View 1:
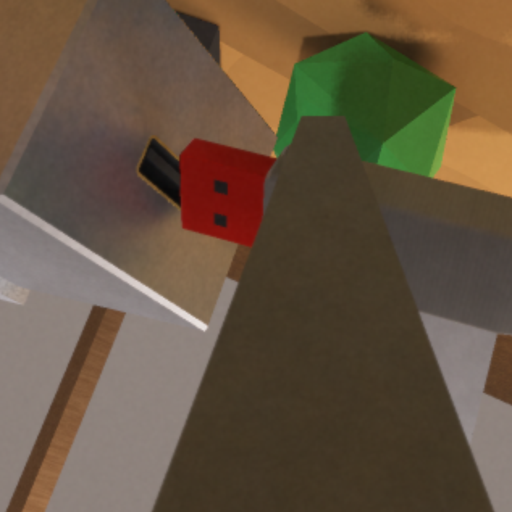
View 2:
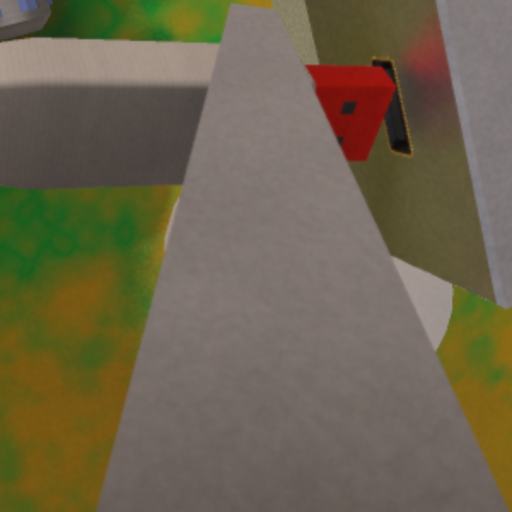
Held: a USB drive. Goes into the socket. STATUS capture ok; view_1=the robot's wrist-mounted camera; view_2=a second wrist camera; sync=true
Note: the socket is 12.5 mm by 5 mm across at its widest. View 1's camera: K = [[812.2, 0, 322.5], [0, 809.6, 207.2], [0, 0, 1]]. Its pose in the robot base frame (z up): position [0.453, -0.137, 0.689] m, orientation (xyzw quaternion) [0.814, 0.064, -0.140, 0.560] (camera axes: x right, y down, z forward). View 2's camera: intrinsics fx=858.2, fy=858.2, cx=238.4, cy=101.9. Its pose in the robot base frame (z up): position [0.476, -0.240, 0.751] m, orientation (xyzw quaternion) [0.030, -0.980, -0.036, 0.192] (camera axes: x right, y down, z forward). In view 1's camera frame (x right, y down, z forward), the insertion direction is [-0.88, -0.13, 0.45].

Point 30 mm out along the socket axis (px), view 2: (177, 180)
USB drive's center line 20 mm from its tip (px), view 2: (228, 114)
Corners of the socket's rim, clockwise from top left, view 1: (152, 136), (200, 181), (187, 213), (137, 171)
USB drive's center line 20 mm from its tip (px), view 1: (333, 221)
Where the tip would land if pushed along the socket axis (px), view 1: (168, 181)
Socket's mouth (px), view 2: (391, 106)
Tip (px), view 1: (187, 183)
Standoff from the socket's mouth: 3 mm
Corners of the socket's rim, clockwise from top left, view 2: (371, 59), (392, 60), (412, 155), (391, 150)
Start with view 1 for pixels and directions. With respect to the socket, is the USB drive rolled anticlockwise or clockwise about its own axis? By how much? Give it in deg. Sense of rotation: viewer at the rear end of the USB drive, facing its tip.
32 degrees clockwise
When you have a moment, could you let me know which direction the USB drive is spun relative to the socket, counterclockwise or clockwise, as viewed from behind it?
Clockwise
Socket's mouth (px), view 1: (170, 176)
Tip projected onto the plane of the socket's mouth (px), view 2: (394, 107)
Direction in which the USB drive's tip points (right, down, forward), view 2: [0.93, 0.00, 0.37]
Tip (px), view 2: (374, 114)
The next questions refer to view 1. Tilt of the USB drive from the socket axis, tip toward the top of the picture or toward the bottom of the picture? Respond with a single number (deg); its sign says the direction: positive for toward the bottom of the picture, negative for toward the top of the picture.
-6
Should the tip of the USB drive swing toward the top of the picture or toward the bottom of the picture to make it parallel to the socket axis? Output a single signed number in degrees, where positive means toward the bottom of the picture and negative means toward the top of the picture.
6
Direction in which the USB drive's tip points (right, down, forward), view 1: [-0.95, -0.25, 0.19]
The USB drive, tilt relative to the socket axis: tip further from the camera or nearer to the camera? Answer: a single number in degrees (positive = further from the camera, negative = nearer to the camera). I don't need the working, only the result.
-16
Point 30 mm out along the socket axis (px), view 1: (378, 204)
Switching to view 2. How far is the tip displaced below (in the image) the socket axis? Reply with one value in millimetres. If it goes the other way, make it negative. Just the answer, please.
0
